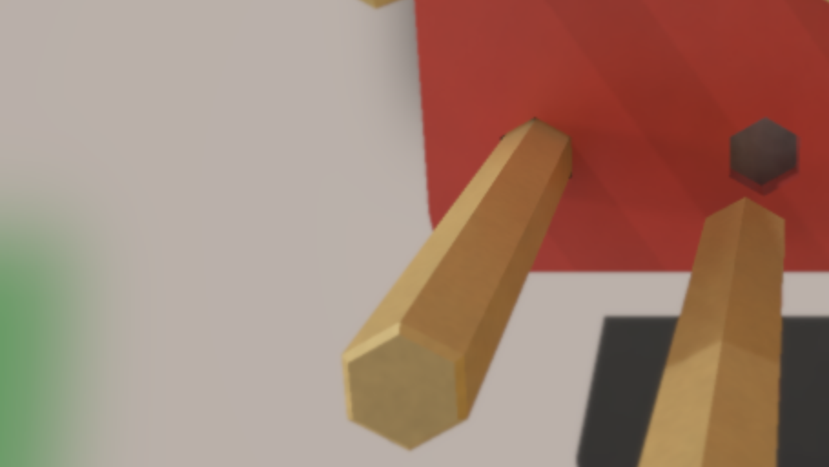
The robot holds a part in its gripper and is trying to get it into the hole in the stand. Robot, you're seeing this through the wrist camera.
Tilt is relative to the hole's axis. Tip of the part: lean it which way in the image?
Left
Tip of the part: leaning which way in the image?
Right
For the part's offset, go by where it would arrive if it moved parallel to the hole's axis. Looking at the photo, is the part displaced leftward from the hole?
Yes
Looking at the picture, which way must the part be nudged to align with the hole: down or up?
Up
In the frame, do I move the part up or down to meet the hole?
up
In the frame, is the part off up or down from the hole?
down
